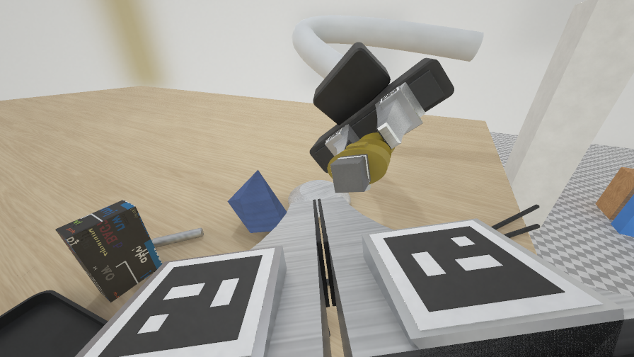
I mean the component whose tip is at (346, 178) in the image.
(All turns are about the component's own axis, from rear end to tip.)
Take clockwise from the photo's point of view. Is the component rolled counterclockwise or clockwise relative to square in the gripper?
clockwise
